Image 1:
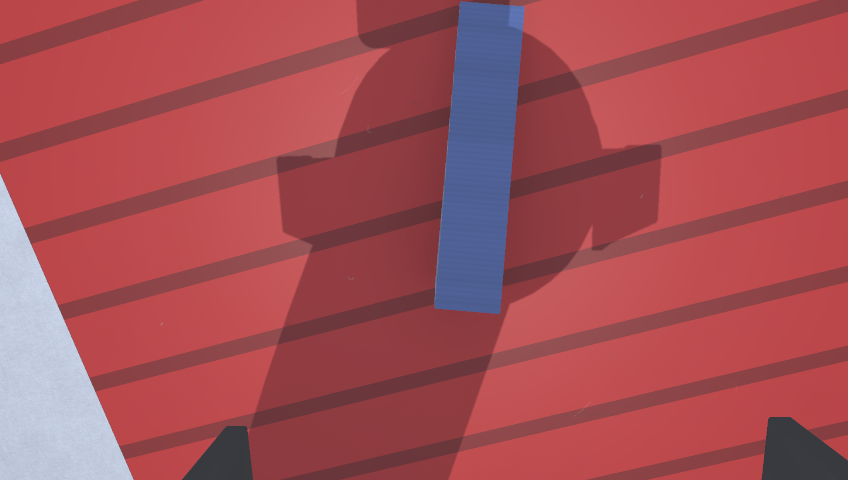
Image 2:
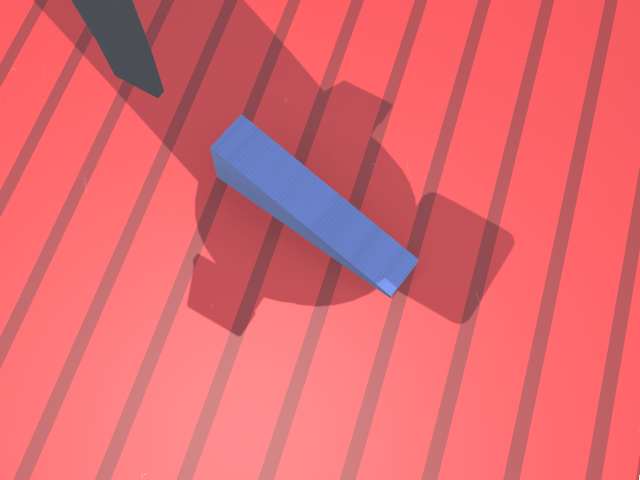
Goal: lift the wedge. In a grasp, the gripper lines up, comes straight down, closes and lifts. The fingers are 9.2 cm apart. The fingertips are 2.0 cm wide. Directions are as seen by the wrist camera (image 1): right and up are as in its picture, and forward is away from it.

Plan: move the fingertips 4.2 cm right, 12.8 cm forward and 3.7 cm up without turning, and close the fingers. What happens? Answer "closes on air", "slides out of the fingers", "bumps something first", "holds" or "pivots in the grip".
bumps something first
